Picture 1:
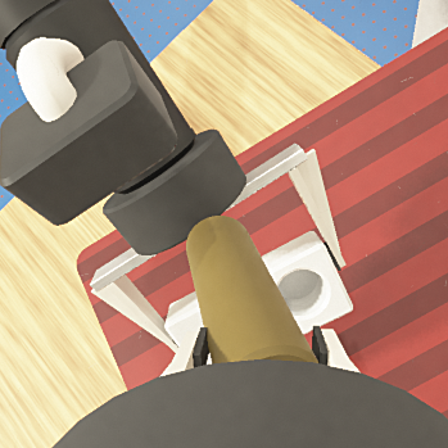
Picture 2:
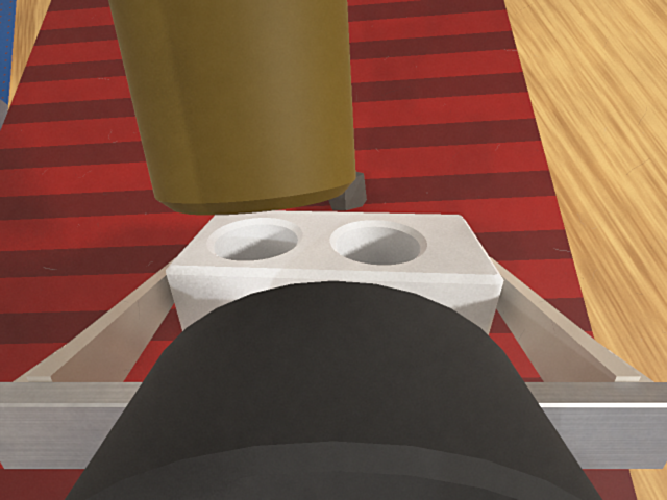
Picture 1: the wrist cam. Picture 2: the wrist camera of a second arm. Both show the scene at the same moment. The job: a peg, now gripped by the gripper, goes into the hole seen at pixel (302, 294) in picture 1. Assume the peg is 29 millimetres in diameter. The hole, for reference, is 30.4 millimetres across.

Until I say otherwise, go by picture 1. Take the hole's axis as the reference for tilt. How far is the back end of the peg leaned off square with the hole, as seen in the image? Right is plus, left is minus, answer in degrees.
7°

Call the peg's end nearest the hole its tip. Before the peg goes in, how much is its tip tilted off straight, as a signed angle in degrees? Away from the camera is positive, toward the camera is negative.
-9°

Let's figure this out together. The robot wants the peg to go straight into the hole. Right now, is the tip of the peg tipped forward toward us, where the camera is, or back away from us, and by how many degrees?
Forward toward us, 9 degrees.

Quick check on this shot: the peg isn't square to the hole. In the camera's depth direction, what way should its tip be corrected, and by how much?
Away from the camera, 9°

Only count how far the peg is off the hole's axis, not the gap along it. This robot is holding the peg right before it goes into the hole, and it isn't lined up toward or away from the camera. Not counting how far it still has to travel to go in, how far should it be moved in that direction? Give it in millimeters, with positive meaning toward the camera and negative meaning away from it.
-55 mm

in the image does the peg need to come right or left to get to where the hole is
right

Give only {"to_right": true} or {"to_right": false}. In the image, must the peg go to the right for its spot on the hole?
{"to_right": true}

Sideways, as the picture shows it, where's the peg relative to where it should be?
Too far left
